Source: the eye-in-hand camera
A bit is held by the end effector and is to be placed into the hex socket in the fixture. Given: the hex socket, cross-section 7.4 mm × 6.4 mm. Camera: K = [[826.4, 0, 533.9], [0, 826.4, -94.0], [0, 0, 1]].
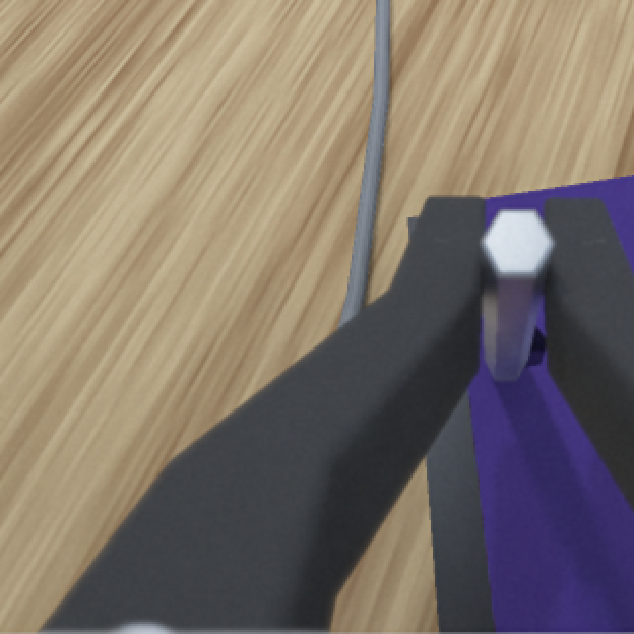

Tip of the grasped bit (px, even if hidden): (506,359)
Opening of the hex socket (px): (526,345)
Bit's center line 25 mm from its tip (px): (508,331)
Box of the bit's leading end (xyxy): [488, 341, 523, 378]
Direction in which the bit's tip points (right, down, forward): [-0.04, 0.60, 0.80]
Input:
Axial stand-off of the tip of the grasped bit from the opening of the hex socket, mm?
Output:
Can't tell exactly when looking along the axis: probably 0 to 12 mm. A look from the side would help.
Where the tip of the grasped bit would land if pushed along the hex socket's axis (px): (505,363)
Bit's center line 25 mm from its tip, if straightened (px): (508,311)
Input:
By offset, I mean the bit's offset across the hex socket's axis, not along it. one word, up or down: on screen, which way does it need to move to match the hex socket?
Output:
up
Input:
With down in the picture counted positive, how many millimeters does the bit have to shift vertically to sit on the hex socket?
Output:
-3 mm
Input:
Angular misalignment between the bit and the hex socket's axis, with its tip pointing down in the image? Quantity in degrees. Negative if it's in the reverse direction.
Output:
-6
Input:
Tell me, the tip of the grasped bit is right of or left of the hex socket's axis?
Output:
Left
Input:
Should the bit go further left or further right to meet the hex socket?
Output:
right
